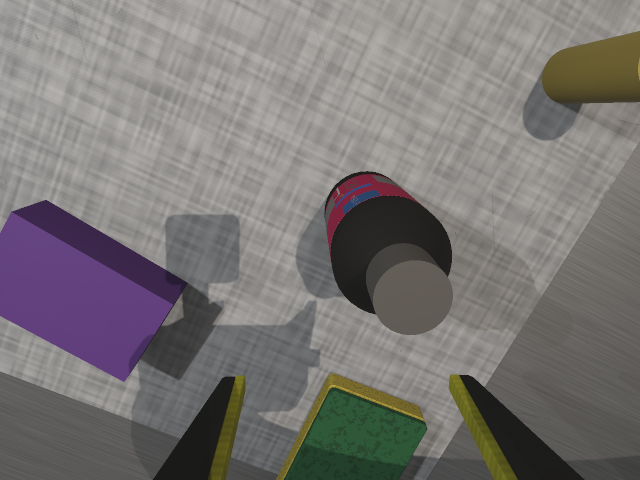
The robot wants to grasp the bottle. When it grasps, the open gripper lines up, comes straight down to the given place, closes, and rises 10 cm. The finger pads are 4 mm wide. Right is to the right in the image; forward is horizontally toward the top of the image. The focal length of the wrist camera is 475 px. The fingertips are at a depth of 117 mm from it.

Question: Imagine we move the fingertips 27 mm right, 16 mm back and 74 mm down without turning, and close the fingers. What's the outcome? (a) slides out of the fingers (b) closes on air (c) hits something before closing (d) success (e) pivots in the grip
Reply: a

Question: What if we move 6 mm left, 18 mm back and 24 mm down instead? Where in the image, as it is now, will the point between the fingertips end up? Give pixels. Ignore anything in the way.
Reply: [321, 390]

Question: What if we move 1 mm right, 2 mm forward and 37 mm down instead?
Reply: [340, 311]

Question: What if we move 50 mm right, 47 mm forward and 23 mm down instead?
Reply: [528, 178]

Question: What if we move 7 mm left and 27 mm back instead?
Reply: [319, 474]

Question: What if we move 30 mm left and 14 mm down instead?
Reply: [233, 354]

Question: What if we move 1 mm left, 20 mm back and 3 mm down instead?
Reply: [340, 442]
